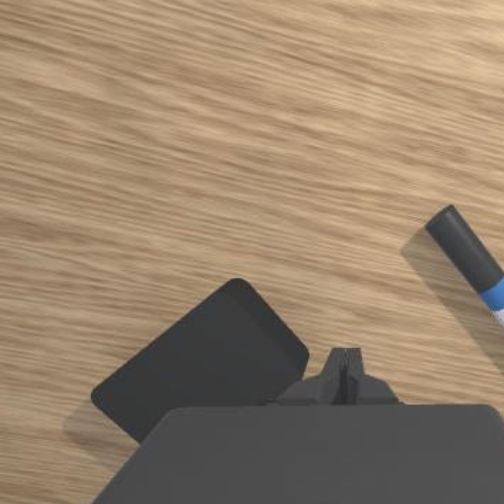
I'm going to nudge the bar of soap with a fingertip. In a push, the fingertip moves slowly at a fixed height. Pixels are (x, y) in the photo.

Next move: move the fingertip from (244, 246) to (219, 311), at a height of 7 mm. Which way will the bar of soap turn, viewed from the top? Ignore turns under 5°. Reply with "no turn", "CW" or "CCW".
no turn
